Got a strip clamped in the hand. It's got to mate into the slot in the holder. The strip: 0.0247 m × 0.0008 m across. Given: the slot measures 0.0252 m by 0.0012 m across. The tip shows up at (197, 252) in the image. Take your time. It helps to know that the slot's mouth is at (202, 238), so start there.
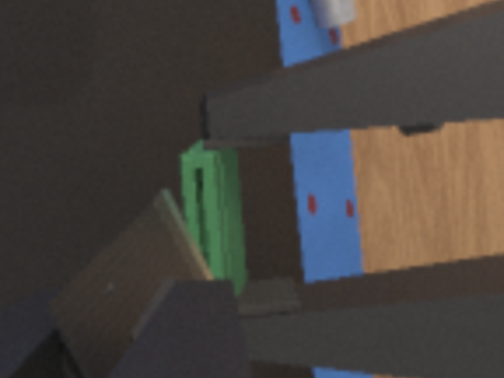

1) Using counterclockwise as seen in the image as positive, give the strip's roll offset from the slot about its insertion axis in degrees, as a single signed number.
21.9

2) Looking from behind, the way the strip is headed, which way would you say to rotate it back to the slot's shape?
Clockwise.

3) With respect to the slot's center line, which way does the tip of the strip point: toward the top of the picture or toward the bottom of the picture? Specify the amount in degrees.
0.1 deg down

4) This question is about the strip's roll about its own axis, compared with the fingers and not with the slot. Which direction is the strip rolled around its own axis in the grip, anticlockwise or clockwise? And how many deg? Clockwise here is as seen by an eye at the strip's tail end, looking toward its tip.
21.9 deg anticlockwise

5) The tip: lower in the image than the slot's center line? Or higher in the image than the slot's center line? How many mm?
1.1 mm lower

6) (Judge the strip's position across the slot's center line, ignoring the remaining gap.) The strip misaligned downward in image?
Yes

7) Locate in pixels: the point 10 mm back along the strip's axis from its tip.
(186, 269)

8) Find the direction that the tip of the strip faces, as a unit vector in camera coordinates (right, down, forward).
[-0.06, -0.13, 0.99]

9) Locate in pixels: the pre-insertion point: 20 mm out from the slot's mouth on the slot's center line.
(175, 271)

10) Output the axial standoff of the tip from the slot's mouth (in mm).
5.0

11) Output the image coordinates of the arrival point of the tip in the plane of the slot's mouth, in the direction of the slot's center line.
(204, 244)

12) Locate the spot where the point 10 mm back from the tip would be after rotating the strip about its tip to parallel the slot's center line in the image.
(184, 269)

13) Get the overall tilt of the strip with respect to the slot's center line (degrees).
2.1

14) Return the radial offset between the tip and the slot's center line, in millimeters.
1.1
